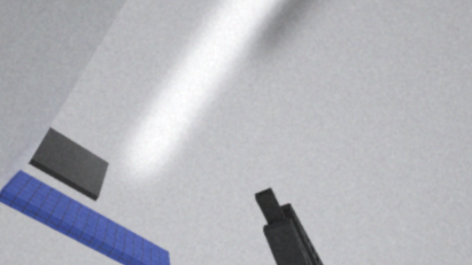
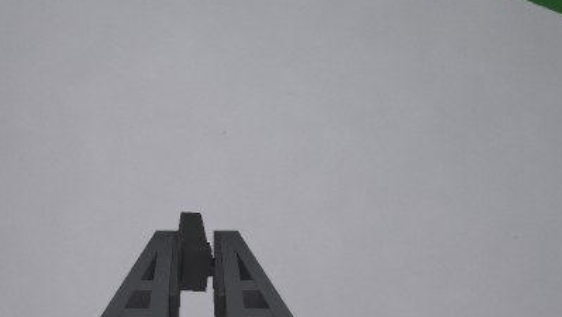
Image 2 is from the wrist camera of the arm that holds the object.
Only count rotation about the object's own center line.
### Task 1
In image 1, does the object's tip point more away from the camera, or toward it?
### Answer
Toward
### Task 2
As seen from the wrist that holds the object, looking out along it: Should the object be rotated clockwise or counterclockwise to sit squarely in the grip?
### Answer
Counterclockwise
